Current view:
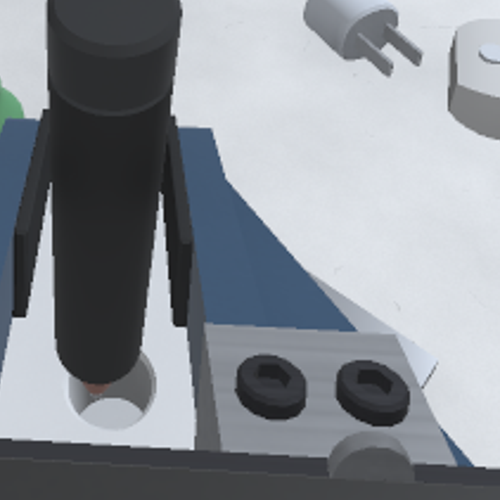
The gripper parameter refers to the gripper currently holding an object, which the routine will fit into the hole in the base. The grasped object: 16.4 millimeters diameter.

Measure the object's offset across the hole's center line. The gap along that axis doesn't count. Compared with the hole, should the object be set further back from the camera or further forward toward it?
Further back
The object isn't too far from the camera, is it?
No, it isn't.
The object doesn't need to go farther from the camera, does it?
Yes, it does.
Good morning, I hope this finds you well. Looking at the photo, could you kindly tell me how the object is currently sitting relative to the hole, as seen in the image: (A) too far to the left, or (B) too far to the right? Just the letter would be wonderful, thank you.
A
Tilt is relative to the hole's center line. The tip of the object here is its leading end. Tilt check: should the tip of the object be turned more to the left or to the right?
right
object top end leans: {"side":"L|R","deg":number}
{"side":"R","deg":2.7}
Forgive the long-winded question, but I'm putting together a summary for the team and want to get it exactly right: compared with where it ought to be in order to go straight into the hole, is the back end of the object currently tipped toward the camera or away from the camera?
Toward
